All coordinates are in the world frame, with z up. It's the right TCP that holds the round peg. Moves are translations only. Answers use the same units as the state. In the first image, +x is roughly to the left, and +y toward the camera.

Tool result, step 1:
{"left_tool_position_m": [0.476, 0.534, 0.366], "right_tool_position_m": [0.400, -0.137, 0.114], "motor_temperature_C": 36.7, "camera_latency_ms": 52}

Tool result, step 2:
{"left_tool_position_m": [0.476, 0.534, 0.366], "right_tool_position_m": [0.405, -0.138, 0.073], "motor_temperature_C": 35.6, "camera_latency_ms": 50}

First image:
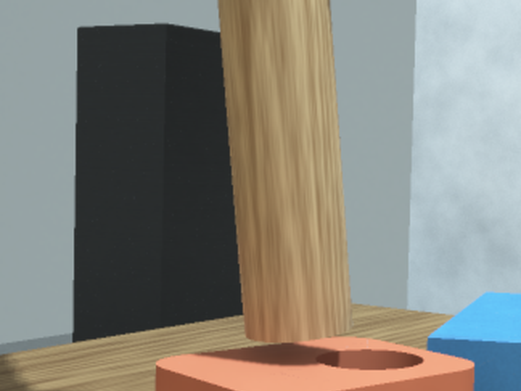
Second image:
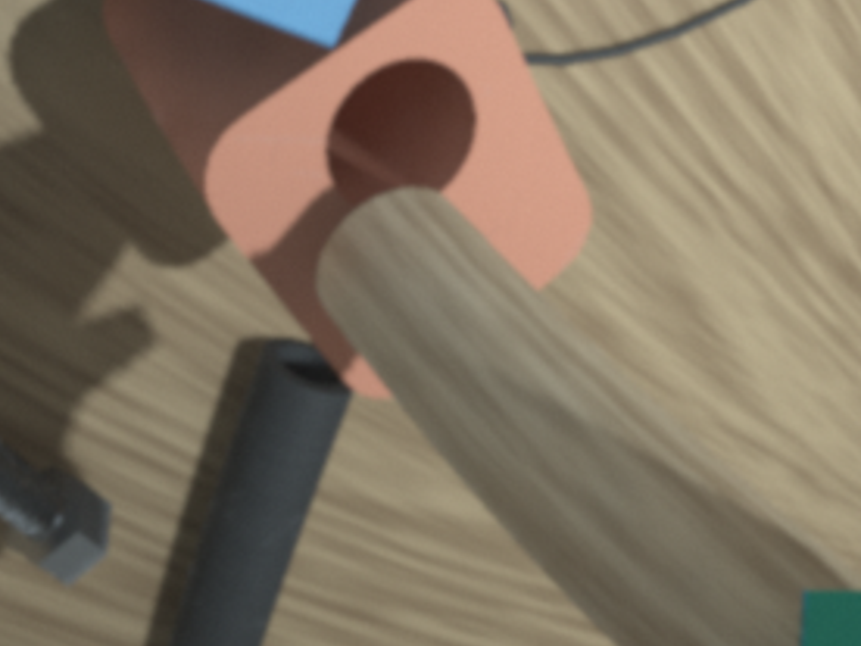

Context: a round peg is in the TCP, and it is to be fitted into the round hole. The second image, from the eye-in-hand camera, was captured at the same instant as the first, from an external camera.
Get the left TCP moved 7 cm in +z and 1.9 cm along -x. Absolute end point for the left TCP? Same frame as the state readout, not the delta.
[0.457, 0.534, 0.436]

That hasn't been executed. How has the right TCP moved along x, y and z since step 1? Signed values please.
[0.005, -0.001, -0.041]

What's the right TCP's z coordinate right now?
0.073 m
